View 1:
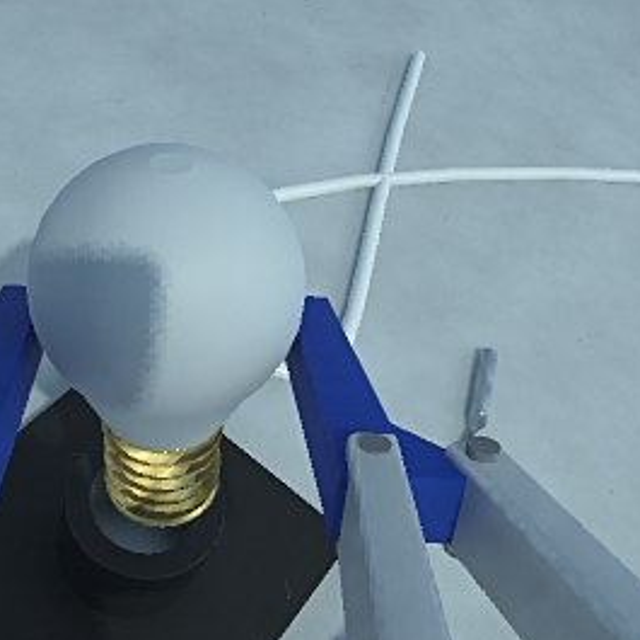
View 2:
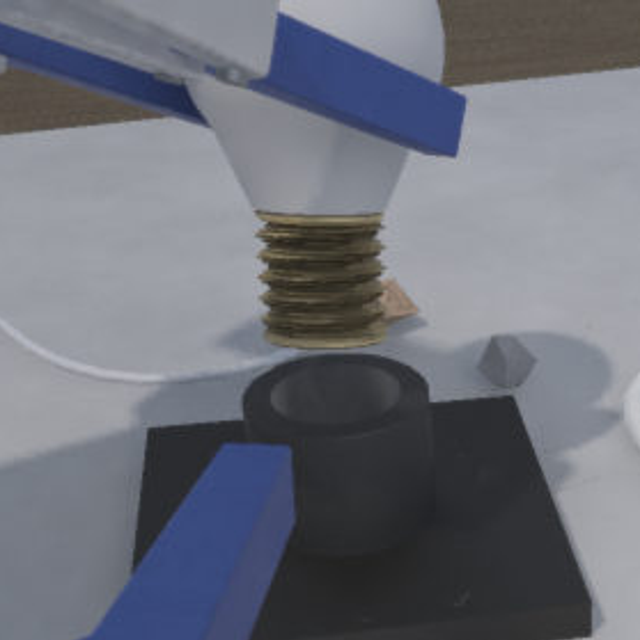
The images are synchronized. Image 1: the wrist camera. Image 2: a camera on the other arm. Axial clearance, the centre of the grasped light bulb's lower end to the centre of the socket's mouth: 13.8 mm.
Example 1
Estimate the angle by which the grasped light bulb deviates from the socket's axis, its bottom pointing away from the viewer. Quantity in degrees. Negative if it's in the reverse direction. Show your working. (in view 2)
If it were straight, the grasped light bulb would be seen about 65° from end-on
It's seen about 79° from end-on
Its tail end leans 79 - 65 = 14° away from the viewer, so its bottom points toward the viewer
So: -14
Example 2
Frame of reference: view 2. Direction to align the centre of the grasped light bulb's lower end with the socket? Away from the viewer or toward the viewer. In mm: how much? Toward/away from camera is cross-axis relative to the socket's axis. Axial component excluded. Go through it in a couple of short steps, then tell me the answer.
View 2: bottom at (325, 338), socket at (336, 392)
View 1: bottom at (161, 483), socket at (146, 499)
Let g be the gap along the axis, d the offset away from view 2's camera, and s the offset to the right in view 2
s ≈ -0.9 mm
In view 2 it looks 11.1 mm out along the axis: 0.89 g + 0.46 d = 11.1
In view 1 it looks 1.9 mm across the axis (right is positive): -0.92 d + 0.4 s = 1.9
Solving: g = 13.7 mm, d = -2.5 mm
So: 2.5 mm away
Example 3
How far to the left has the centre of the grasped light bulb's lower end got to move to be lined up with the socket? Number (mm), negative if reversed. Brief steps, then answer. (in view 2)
Bottom at (325, 338), socket at (336, 392)
Gap along the axis ≈ 13.8 mm
Pushed straight in, it lands at (332, 398)
Its miss has a component of 4.4 px to the left
Scale that way ≈ 4.8 px/mm
Offset = 4.4 / 4.8 = 0.9 mm
So: -0.9
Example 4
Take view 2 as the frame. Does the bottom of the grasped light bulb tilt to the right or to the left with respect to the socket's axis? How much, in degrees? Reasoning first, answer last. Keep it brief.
Bottom at (325, 338)
50 mm back along its center line: (313, 78)
If it were straight, that would be at (296, 87)
The difference has a component of 18.2 px to the right
At about 5.49 px/mm, that's 18.2 / 5.49 = 3.3 mm
Its tail end leans asin(3.3 / 50) = 4° that way, so its bottom points to the left
So: 4° left
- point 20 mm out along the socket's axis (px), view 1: (160, 460)
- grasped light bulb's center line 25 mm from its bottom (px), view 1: (164, 406)
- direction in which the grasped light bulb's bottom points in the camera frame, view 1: [-0.07, 0.73, 0.68]
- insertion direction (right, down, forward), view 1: [-0.23, 0.56, 0.79]
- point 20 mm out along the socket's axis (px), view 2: (326, 305)
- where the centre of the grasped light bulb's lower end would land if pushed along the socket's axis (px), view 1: (152, 508)
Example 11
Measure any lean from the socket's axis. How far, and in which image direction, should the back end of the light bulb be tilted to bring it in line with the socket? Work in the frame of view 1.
12° to the right
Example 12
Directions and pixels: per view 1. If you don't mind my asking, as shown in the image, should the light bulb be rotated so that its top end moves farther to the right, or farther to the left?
Its top end should move 12° farther to the right.
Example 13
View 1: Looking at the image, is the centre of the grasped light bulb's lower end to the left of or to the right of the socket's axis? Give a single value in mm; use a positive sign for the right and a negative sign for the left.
2.0
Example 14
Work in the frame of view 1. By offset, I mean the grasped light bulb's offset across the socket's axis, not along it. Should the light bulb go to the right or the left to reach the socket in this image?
The left
